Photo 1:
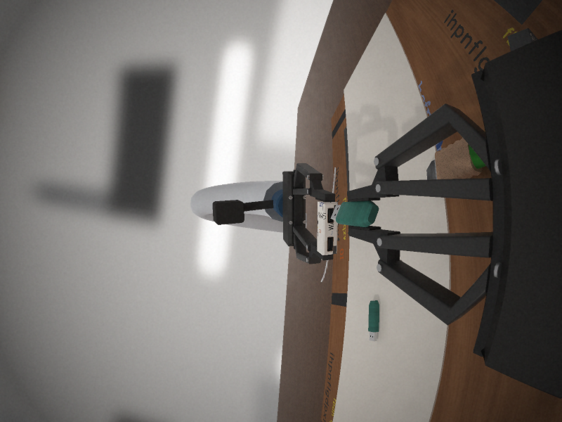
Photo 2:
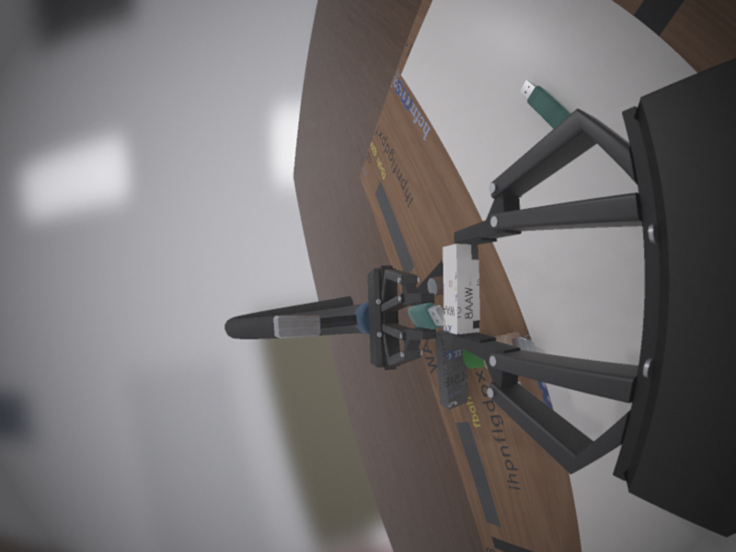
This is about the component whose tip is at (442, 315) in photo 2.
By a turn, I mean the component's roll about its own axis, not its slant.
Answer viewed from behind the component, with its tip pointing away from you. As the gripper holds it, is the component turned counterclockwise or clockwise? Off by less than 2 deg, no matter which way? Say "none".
Clockwise
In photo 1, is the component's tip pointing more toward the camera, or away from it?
Away
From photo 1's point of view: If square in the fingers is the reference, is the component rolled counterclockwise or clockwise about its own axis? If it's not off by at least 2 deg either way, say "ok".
Clockwise
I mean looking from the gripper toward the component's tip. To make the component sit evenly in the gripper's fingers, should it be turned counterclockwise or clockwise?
Counterclockwise
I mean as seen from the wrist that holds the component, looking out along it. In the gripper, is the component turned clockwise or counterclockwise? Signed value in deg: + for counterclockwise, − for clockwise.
-27
